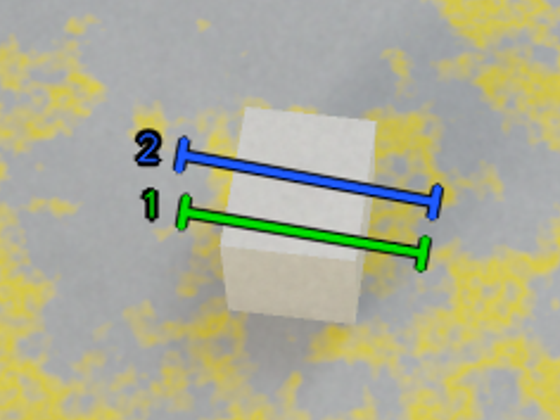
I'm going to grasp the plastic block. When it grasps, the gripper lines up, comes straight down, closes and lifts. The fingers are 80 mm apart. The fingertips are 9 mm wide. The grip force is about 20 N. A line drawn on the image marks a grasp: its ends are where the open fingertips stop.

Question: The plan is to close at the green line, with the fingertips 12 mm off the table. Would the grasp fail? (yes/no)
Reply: no
